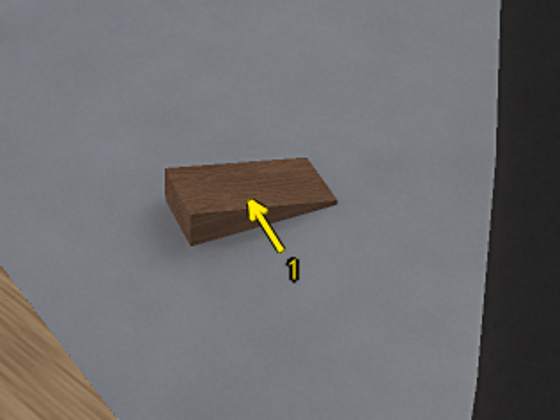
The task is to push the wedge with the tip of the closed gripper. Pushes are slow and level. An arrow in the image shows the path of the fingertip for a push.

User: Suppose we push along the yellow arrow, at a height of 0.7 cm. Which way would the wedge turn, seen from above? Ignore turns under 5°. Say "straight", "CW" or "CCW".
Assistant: CCW
